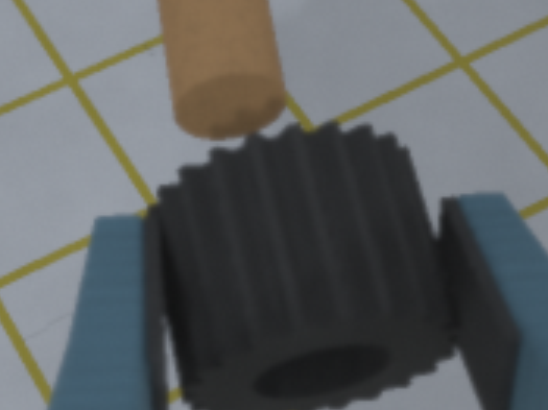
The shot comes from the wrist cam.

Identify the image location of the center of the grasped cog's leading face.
(277, 196)

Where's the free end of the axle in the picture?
(230, 108)

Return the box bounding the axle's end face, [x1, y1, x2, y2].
[174, 72, 287, 140]

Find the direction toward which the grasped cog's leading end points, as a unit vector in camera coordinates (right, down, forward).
[-0.17, -0.91, 0.38]

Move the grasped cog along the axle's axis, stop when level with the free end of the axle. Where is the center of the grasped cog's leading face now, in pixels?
(259, 96)

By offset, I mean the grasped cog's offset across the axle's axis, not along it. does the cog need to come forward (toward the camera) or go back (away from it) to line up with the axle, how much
back, 1 mm

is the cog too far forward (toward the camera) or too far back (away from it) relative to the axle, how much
too far forward, 1 mm

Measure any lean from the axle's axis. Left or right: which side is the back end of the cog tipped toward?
Right

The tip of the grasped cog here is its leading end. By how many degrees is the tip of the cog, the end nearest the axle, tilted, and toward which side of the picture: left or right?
4° to the left

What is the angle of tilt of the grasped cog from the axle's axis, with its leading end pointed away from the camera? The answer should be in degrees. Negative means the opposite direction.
-3

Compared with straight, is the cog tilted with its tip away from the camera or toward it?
It's tilted with its tip toward the camera.
